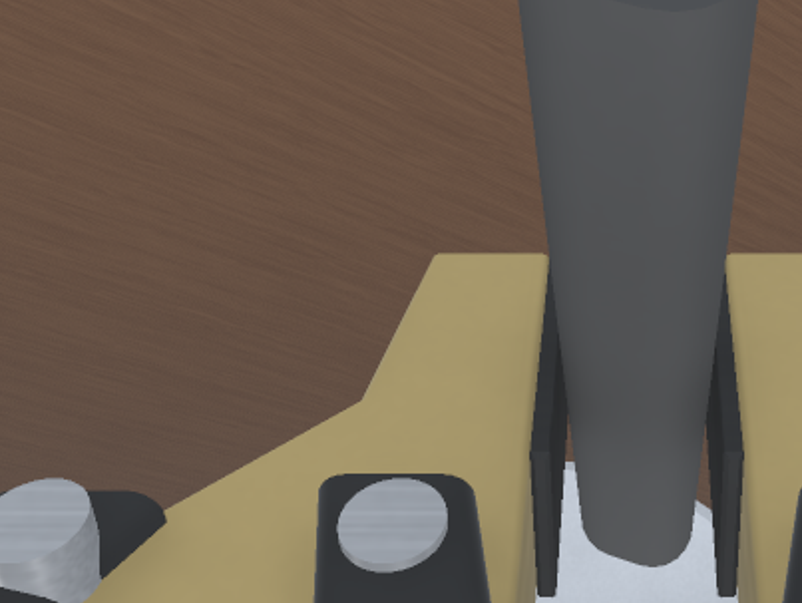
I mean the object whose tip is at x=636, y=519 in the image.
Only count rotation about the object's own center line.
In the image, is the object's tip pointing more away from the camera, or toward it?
away

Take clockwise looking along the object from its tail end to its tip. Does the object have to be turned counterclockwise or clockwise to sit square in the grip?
counterclockwise

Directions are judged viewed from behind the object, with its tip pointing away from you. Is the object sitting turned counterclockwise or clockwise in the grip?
clockwise

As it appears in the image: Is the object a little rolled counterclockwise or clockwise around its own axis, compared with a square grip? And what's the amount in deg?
18° clockwise

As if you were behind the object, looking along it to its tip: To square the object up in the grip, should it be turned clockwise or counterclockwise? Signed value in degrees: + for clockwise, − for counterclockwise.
-18
